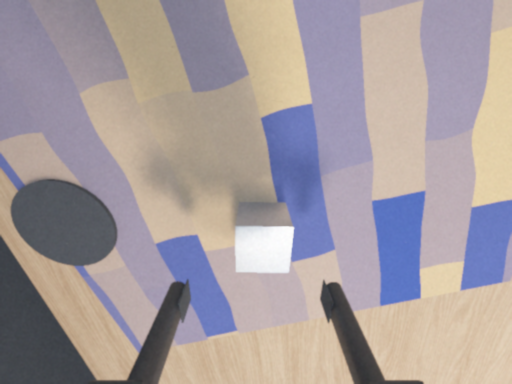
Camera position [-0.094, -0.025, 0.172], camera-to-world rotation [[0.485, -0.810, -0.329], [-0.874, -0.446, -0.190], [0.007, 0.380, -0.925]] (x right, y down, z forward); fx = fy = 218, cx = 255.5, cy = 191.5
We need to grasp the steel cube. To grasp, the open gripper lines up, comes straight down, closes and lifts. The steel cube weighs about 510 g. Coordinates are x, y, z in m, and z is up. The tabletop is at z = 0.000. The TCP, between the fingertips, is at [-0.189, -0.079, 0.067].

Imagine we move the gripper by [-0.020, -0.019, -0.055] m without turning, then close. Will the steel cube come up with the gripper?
No

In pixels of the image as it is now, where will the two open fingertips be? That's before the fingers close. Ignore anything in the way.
[217, 263] and [307, 263]
